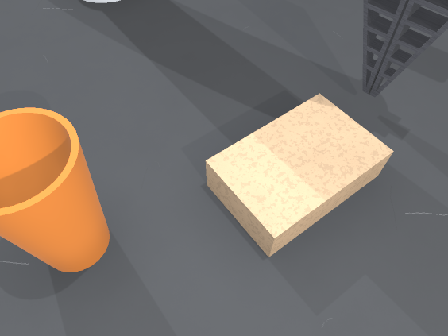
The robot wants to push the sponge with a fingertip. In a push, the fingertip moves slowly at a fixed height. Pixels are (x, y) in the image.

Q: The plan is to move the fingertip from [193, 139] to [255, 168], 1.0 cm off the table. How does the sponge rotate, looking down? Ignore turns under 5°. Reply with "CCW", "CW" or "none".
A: CCW
